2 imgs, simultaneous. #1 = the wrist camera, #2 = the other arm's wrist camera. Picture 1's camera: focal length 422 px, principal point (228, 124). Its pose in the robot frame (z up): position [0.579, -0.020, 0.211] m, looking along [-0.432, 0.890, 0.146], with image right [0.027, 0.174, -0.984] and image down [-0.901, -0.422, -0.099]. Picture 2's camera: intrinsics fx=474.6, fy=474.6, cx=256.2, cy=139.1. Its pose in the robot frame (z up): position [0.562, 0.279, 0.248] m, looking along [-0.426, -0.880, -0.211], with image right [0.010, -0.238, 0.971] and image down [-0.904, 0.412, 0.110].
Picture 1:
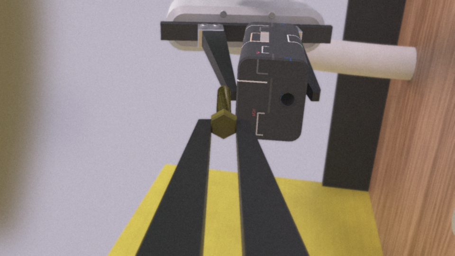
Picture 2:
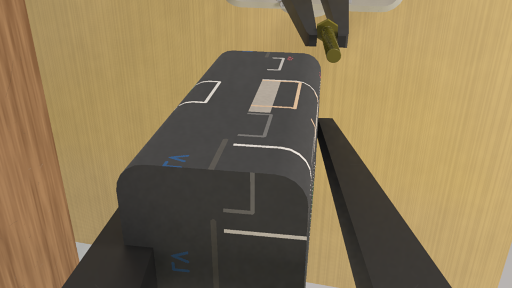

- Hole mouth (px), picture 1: (287, 100)
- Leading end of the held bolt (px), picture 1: (223, 91)
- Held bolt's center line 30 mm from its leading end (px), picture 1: (223, 122)
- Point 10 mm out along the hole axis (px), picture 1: (288, 109)
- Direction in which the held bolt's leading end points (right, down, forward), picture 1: [-0.01, -0.39, 0.92]
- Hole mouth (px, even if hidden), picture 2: (242, 110)
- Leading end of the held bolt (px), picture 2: (333, 56)
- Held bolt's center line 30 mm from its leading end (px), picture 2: (327, 31)
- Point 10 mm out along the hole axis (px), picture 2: (248, 99)
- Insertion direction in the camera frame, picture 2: [-0.15, 0.42, -0.89]
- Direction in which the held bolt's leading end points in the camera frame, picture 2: [-0.06, 0.46, -0.88]
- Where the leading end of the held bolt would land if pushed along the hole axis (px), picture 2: (333, 78)
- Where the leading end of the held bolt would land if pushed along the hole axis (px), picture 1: (229, 71)

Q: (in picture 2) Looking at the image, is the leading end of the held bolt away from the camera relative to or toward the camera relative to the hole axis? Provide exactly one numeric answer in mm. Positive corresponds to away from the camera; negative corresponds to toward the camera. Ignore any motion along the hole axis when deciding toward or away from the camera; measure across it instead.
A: -17

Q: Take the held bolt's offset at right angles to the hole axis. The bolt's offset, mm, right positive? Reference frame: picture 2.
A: 23 mm

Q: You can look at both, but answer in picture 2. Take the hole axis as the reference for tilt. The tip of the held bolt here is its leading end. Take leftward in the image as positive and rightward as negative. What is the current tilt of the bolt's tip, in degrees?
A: -5.6°

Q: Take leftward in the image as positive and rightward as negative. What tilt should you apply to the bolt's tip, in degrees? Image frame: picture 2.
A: 5.6°

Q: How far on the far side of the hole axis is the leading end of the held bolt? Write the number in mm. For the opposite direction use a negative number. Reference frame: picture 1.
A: -12
